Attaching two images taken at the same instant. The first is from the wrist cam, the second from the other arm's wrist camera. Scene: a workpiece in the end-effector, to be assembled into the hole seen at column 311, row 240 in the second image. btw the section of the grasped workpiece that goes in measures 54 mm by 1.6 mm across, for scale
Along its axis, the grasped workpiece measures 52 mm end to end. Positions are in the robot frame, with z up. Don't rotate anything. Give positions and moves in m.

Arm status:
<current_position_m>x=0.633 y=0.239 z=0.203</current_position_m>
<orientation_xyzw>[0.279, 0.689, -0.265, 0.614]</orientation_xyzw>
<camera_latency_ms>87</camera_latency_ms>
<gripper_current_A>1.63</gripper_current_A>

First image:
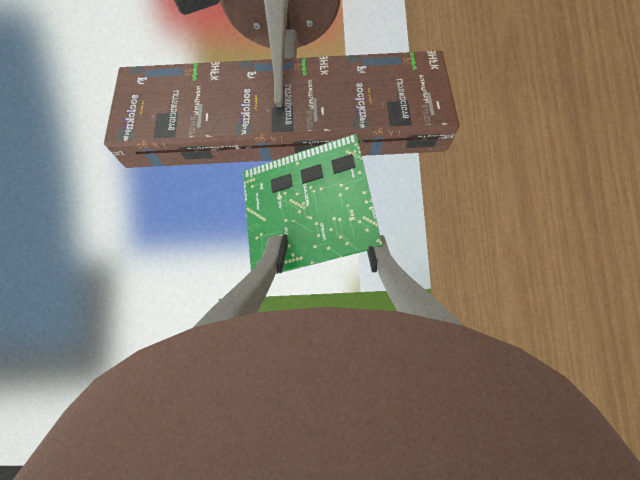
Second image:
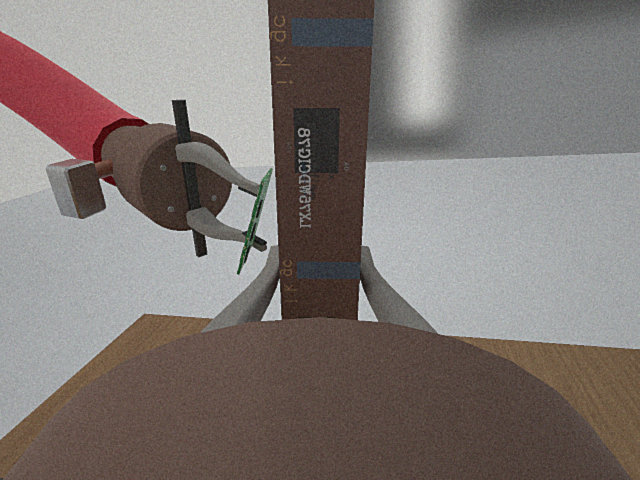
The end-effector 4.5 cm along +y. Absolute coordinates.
x=0.633 y=0.284 z=0.203
